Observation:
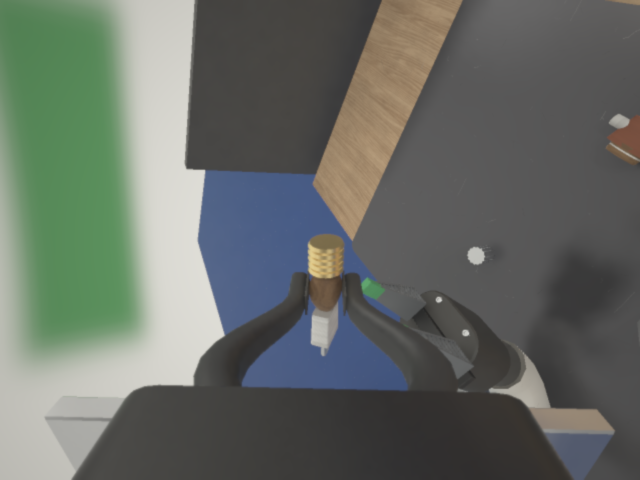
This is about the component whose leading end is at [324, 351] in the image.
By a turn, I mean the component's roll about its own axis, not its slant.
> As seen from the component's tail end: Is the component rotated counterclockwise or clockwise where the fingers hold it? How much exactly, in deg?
Clockwise, 18.4°
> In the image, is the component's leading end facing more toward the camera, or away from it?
Away
